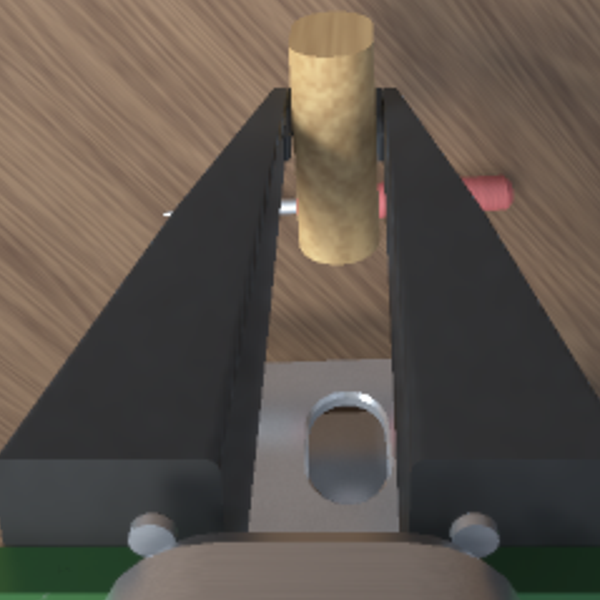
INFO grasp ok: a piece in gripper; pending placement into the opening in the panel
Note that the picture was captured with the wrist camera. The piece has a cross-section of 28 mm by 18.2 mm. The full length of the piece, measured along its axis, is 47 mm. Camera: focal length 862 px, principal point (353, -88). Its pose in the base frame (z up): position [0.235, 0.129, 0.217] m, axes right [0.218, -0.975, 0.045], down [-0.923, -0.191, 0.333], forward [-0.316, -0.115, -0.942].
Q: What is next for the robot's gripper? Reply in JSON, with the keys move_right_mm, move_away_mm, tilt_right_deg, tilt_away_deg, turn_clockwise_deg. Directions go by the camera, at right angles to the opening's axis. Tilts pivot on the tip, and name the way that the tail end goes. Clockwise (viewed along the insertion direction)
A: {"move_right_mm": 1.6, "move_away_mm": 6.7, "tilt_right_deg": 2, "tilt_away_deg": -7, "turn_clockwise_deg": -3}
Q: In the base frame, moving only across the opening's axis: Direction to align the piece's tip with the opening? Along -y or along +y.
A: -y
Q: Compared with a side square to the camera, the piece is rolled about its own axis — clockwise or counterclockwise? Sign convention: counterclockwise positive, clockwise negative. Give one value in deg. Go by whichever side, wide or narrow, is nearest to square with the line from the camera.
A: -2
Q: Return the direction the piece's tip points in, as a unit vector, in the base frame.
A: [-0.96, -0.25, 0.12]
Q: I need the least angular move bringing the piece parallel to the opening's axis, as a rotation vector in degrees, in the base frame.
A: [2, -7, -2]
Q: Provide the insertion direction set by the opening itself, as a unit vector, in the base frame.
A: [-0.98, -0.22, 0.00]
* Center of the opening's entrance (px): (347, 444)
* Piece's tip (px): (340, 227)
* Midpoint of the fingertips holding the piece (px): (335, 99)
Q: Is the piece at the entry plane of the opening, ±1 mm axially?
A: No
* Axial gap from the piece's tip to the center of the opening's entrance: 76.3 mm
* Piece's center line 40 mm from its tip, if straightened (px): (339, 74)
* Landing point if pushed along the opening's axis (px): (341, 467)
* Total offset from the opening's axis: 6.9 mm
